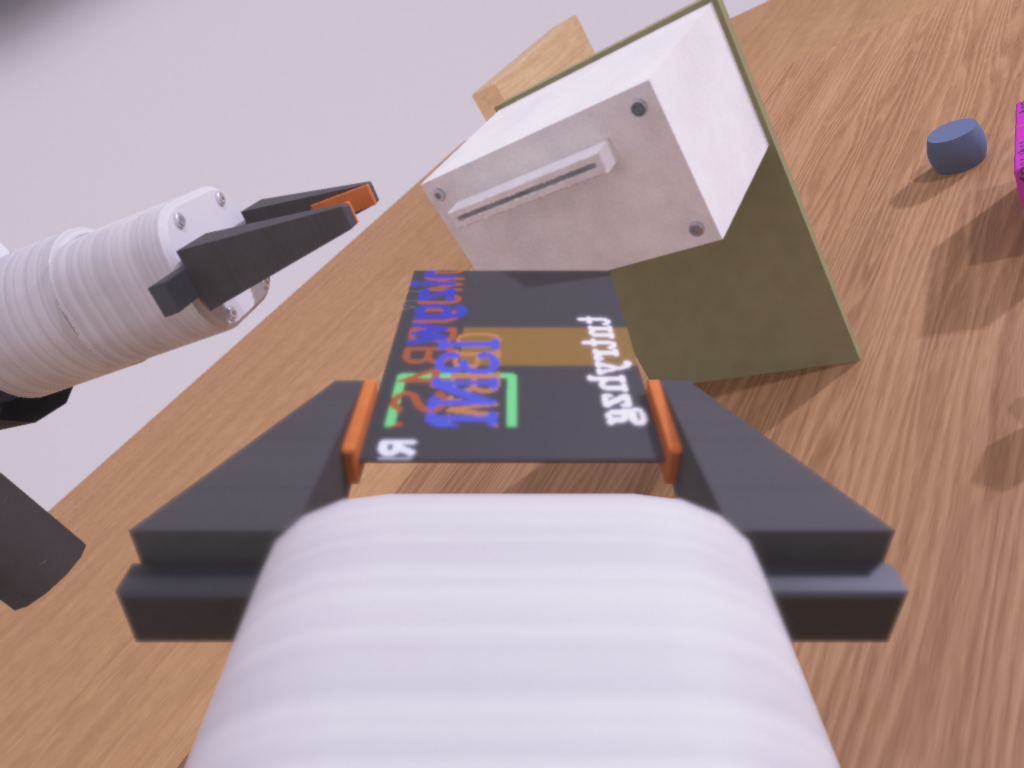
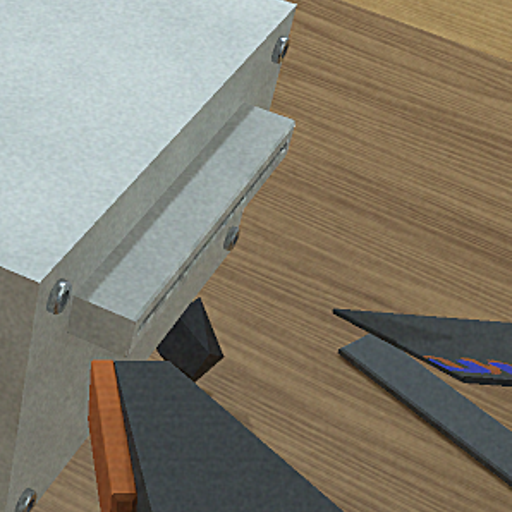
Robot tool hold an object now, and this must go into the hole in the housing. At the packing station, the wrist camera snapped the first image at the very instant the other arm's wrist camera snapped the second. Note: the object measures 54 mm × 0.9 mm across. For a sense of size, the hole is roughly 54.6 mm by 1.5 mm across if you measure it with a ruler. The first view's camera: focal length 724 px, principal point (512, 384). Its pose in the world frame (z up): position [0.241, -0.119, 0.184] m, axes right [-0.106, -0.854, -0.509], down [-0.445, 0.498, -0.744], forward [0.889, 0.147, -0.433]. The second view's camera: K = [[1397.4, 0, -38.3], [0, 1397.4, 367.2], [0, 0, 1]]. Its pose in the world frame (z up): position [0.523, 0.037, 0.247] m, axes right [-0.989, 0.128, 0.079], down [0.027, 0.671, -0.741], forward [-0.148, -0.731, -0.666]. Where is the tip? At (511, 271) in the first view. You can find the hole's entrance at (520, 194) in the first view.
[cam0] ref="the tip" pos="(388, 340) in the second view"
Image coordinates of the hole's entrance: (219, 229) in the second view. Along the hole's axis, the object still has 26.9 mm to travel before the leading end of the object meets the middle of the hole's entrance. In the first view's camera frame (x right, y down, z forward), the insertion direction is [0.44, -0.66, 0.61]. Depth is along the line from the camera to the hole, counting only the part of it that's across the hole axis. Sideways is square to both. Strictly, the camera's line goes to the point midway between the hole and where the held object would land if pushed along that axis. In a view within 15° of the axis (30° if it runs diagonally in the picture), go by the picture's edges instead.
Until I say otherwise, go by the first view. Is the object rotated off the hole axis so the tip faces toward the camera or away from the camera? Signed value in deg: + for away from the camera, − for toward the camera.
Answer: 27.6
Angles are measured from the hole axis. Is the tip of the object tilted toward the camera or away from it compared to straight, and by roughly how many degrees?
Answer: Away from the camera, 27.6°
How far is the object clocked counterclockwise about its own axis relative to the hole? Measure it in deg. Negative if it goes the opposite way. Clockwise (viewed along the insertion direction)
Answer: -30.9
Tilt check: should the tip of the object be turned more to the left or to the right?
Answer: right
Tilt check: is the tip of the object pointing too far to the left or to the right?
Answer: left
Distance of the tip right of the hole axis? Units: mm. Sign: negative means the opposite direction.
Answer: 12
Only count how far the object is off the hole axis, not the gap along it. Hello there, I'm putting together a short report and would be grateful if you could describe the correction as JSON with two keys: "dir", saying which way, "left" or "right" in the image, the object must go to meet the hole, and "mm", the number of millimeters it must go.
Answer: {"dir": "left", "mm": 12}
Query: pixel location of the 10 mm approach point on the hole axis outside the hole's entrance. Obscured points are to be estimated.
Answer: (505, 211)
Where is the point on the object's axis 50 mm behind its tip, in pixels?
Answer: (511, 360)
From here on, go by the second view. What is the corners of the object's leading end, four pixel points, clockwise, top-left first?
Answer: (334, 309), (458, 373), (457, 380), (334, 315)
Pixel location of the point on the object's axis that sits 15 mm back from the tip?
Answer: (489, 348)
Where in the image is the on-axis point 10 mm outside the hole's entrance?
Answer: (284, 254)
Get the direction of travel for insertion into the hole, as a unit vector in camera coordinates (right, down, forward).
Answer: [-0.86, -0.39, 0.33]
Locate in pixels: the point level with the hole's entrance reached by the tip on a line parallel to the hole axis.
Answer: (217, 272)
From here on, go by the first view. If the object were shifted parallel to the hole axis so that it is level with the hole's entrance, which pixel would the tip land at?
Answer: (551, 221)
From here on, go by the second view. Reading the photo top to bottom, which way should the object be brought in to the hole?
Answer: Toward the top
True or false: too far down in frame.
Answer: True
